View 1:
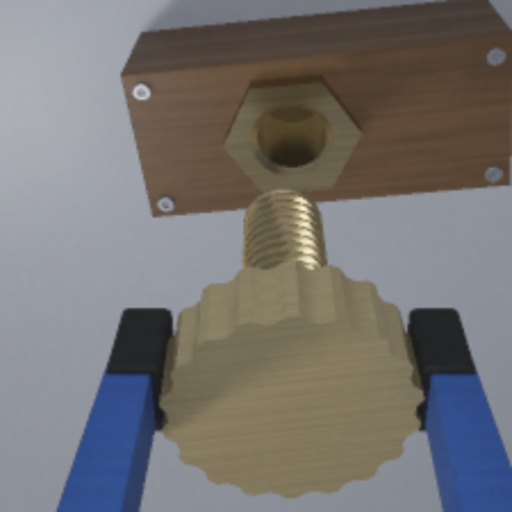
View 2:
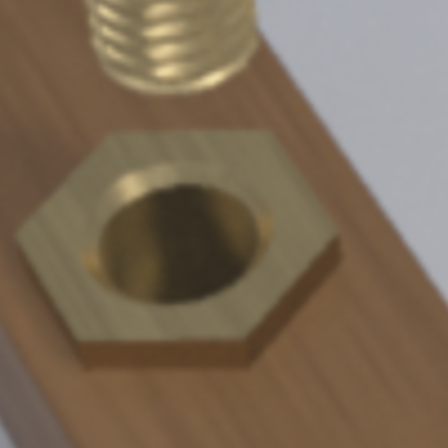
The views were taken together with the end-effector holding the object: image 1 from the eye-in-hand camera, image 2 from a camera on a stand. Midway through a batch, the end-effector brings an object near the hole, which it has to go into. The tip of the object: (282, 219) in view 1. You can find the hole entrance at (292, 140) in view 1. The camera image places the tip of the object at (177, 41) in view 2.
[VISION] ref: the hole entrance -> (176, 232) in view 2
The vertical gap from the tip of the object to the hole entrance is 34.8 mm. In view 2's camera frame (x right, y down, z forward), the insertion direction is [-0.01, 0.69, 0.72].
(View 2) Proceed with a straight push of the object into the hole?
Not yet. Tilt the object's back end 2 degrees closer to the camera, pivoting on its tip. Shift the object 4.4 mm left and 1.9 mm farther from the camera. Then guide it straight in.
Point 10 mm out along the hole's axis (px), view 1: (292, 157)
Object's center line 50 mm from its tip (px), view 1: (290, 372)
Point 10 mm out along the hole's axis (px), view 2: (166, 178)
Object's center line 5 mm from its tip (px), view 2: (173, 10)
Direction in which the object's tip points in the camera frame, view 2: [-0.03, 0.72, 0.69]
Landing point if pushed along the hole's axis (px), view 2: (213, 236)
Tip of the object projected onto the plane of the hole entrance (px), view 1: (283, 152)
